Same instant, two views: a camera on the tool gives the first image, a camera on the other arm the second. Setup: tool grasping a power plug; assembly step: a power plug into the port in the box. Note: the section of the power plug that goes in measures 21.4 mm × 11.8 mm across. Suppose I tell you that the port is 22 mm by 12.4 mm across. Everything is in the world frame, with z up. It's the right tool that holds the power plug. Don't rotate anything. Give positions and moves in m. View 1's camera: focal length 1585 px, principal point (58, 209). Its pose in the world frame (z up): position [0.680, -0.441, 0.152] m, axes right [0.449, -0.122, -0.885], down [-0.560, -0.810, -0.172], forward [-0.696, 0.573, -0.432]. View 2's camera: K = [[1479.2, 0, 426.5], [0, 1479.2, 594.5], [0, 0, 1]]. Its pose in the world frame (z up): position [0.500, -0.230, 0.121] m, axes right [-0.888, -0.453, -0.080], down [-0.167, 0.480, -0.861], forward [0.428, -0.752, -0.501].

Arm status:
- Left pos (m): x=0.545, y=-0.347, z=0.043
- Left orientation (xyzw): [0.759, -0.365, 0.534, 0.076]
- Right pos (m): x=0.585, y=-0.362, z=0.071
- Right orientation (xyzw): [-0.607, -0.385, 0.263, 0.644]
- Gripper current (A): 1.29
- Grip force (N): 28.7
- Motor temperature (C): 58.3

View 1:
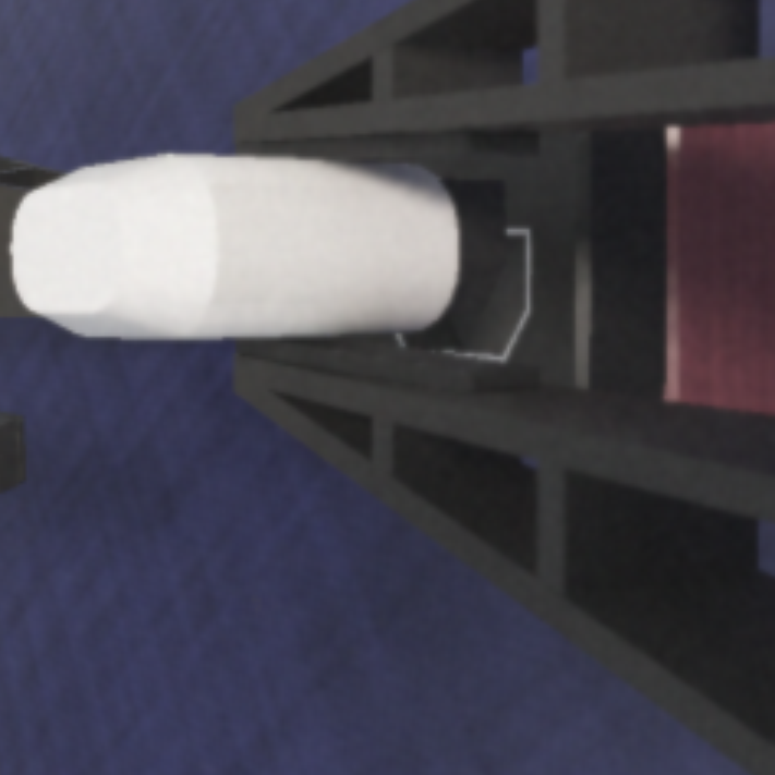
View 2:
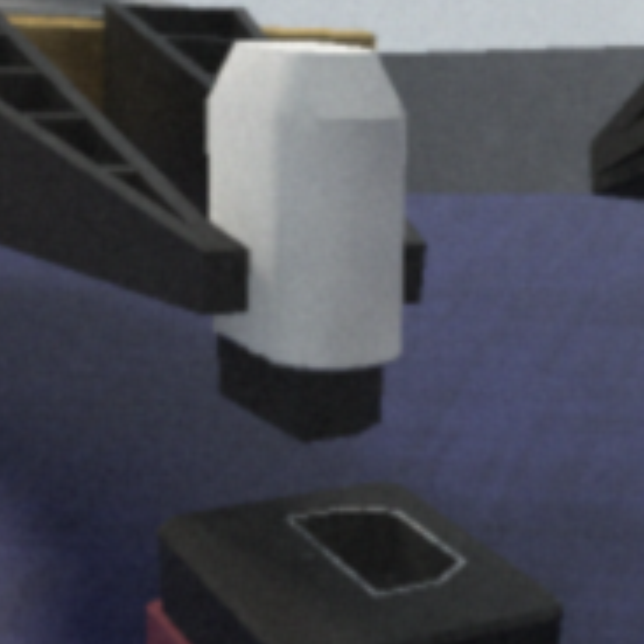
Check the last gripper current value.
1.29 A
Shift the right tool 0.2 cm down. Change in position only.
x=0.000, y=0.000, z=-0.002
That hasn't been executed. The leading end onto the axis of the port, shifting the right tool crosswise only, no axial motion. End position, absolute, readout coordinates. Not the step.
x=0.573, y=-0.359, z=0.070
